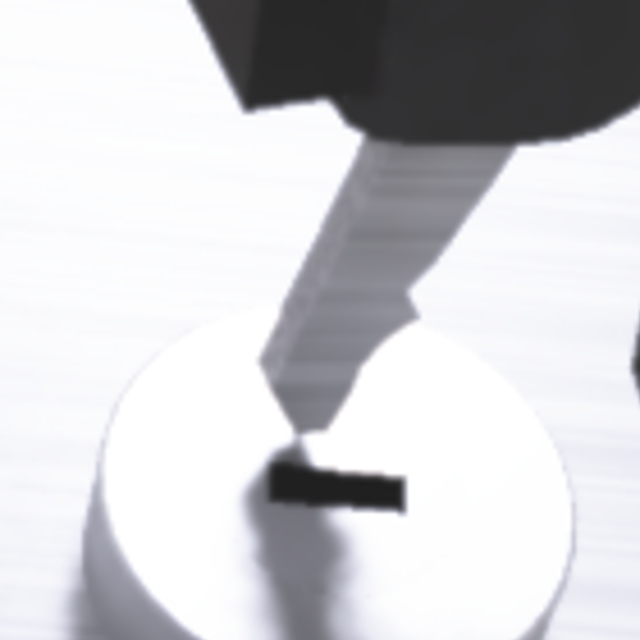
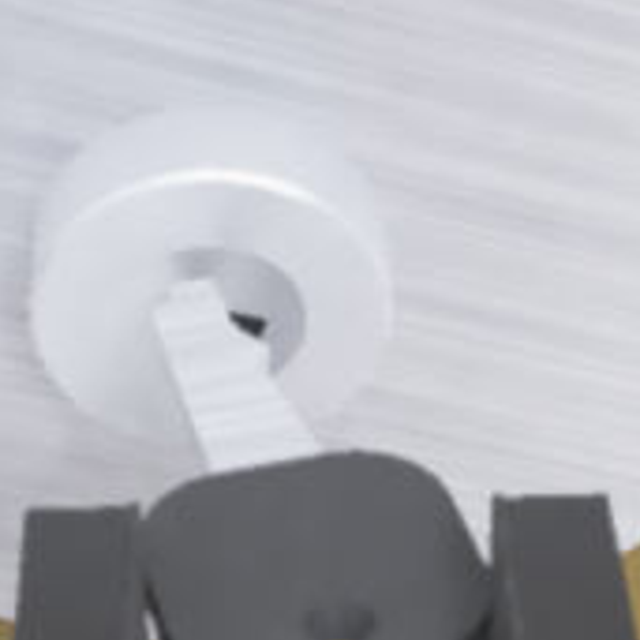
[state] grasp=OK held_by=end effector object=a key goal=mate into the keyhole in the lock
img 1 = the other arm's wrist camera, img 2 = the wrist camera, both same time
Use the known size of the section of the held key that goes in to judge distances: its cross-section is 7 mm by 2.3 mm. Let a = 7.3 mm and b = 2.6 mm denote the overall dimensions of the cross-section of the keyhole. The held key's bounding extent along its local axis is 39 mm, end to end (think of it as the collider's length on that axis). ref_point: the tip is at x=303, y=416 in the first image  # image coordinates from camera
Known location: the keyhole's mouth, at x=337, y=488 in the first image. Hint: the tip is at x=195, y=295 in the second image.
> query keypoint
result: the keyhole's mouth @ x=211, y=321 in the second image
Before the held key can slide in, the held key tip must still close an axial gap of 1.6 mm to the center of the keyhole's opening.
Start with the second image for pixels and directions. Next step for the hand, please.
Tilt the key's tail end 13° left and 6° away from the camera, pivoting on its tip. Twist it 18° clockwise, as seen from its tail end. Move the key 1.0 mm right and 3.6 mm away from the camera. Then guide it straight in.
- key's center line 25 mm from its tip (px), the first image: x=490, y=49
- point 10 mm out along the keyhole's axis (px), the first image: x=373, y=373
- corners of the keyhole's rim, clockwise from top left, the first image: x=266, y=460, x=408, y=474, x=409, y=517, x=266, y=502
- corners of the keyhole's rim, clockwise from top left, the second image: x=164, y=295, x=268, y=319, x=257, y=347, x=153, y=324
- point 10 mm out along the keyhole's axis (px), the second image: x=212, y=423
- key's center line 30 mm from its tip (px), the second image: x=314, y=584
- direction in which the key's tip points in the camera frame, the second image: [-0.24, -0.65, 0.72]
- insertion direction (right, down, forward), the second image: [-0.02, -0.74, 0.67]
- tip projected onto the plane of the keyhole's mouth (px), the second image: x=195, y=280
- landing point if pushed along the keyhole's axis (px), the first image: x=297, y=434
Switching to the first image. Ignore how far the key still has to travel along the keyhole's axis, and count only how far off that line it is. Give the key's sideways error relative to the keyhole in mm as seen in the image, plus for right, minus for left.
-2.7 mm
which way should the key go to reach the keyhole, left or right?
right
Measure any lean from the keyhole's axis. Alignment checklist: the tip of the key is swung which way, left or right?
left
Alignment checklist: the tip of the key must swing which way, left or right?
right
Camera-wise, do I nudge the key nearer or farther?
nearer
